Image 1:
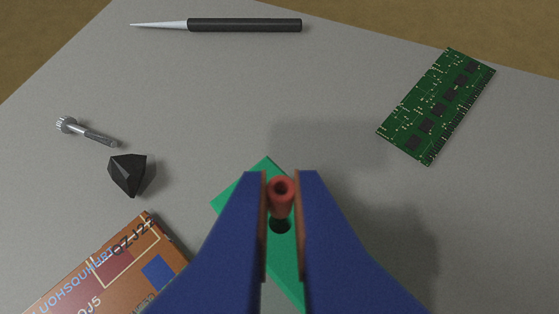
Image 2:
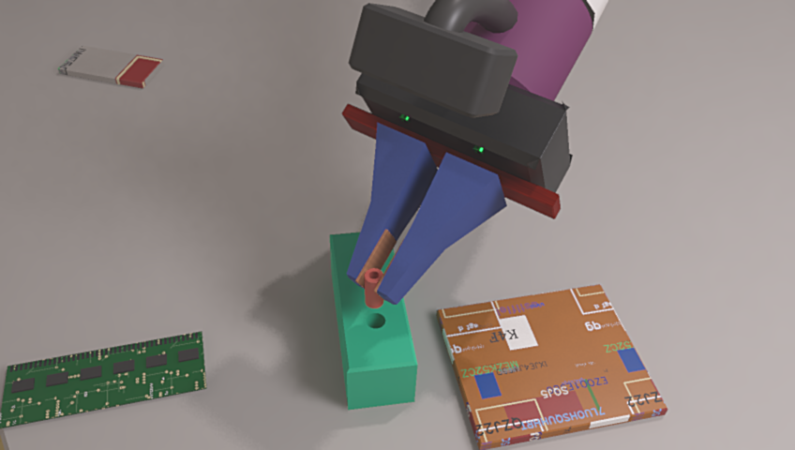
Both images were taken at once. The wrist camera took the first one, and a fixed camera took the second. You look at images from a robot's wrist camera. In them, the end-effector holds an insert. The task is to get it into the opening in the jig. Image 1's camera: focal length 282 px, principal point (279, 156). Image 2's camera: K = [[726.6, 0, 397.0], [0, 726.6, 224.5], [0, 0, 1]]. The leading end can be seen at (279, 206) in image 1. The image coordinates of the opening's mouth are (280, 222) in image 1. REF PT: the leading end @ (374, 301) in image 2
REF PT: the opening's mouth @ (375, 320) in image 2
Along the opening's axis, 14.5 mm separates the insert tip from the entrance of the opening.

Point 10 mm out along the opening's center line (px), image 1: (280, 214)
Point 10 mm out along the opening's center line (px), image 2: (375, 306)
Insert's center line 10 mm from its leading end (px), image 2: (374, 285)
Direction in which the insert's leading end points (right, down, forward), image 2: [-0.01, 0.71, 0.70]
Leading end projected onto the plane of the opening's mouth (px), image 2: (374, 322)
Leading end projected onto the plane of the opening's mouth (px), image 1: (280, 218)

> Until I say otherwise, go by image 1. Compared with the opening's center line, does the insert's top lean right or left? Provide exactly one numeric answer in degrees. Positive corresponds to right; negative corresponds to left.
+1

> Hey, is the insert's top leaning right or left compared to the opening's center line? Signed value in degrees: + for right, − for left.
+1
